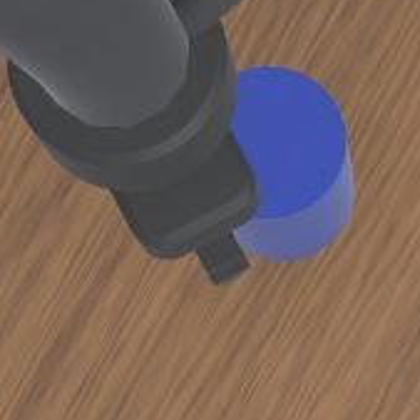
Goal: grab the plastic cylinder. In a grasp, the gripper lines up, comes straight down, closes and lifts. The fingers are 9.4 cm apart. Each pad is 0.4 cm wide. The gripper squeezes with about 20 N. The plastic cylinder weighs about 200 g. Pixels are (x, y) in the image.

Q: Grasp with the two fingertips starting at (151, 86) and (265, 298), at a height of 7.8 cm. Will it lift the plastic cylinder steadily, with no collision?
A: No.
